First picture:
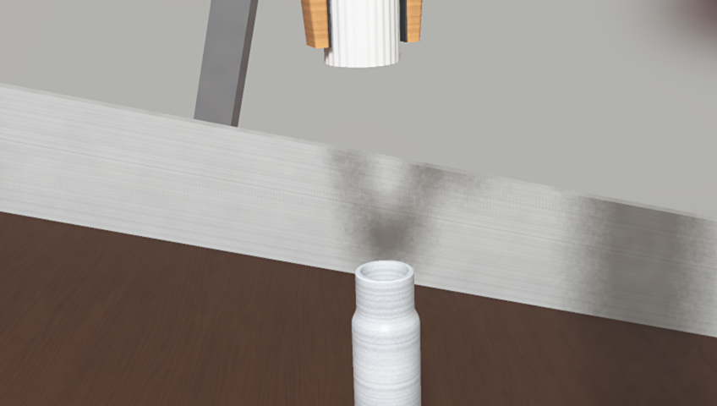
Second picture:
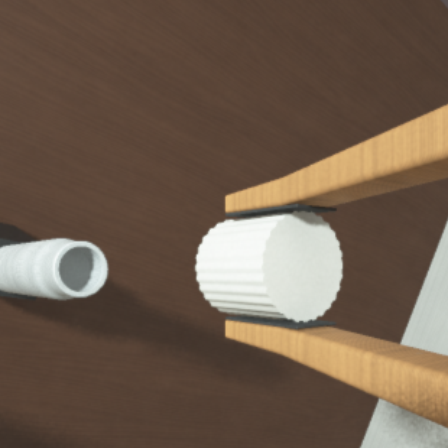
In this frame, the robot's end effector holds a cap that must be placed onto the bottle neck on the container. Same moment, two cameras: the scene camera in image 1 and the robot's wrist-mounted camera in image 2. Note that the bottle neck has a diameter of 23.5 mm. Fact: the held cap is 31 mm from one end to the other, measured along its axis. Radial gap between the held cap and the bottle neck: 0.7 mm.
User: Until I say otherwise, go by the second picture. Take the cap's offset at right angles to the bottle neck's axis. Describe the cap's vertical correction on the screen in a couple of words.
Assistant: Move it down
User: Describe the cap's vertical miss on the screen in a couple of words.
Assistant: Too far up
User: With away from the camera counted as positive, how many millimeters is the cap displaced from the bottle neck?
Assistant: 19 mm
